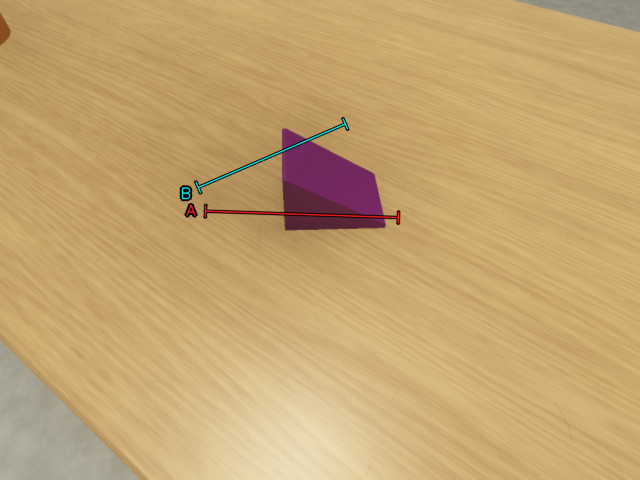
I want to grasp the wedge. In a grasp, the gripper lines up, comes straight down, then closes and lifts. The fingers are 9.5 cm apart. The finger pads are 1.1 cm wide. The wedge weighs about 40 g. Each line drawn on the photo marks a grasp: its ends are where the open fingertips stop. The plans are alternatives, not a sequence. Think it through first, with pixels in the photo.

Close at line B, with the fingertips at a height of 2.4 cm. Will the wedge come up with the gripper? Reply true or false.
Open fingertips: (198, 187) and (345, 123)
Way in: clear.
The fingers overlap it by 1.2 cm from their tips.
They meet a corner or a slope.
That's too steep for friction to hold.
Answer: false

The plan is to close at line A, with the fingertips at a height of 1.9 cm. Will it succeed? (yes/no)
Open fingertips: (205, 211) and (398, 217)
Way in: clear.
The fingers overlap it by 1.7 cm from their tips.
They only catch its edge, so the first finger pushes it aside.
Answer: no
